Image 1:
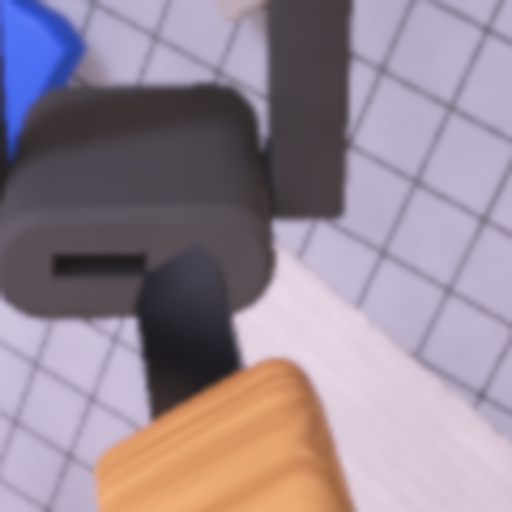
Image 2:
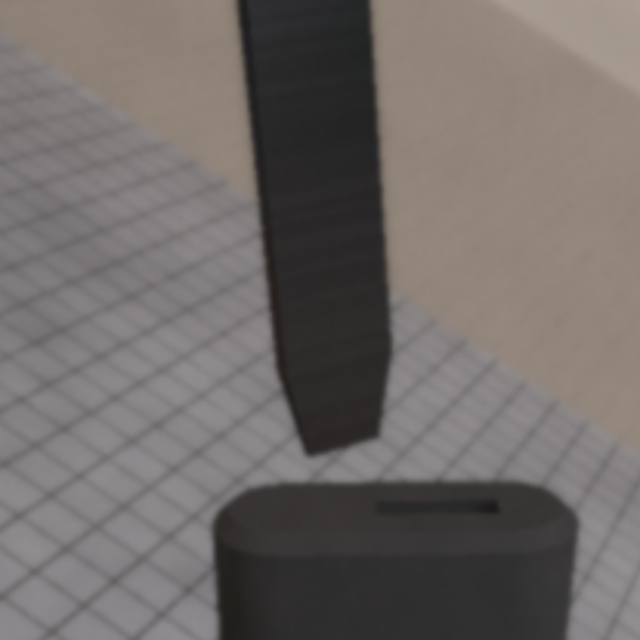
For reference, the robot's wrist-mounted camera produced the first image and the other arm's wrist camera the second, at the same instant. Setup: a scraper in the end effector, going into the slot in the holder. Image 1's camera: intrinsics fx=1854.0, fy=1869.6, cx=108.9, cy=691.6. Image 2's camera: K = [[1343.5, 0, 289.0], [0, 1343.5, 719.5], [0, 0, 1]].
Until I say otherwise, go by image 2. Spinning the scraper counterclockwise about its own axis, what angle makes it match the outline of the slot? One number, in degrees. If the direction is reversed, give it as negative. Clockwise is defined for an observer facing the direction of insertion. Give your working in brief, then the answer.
Across its tip, its midline runs from [307, 456] to [376, 436]
Matched to the slot, that would run from [302, 450] to [382, 443]
So it's rolled about 30° counterclockwise
Answer: -30
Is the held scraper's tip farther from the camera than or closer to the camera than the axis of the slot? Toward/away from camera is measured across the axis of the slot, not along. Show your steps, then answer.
Image 2: tip at [342, 446], slot at [436, 506]
Image 1: tip at [173, 261], slot at [99, 265]
Let g be the gap along the axis, d the offset away from image 2's camera, and s the offset to the right in image 2
s ≈ -8.9 mm
In image 2 it looks 5.2 mm out along the axis: 0.9 g + 0.43 d + 0.02 s = 5.2
In image 1 it looks -1.3 mm out along the axis: 0.35 g + 0.94 d + 0.08 s = -1.3
Solving: g = 7.6 mm, d = -3.5 mm
Answer: Closer
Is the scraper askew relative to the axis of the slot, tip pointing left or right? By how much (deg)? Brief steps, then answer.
Tip at [342, 446]
30 mm back along its center line: [311, 86]
If it were straight, that would be at [341, 87]
The difference has a component of 31.0 px left
At about 12.66 px/mm, that's 31.0 / 12.66 = 2.4 mm
Its back end leans asin(2.4 / 30) = 5° that way, so its tip points right
Answer: Right, 5°
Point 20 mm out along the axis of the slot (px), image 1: [93, 328]
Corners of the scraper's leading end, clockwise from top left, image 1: [144, 274], [197, 242], [201, 248], [148, 280]
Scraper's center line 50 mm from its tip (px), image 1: [213, 470]
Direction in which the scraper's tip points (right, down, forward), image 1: [-0.05, -0.58, 0.81]
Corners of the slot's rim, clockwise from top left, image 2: [375, 500], [496, 499], [499, 513], [376, 514]
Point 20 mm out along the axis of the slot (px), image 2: [445, 298]
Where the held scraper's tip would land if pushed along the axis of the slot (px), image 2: [342, 522]
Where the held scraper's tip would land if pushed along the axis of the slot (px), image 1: [173, 239]
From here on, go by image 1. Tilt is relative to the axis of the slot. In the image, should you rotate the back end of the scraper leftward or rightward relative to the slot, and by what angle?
Leftward, 5°
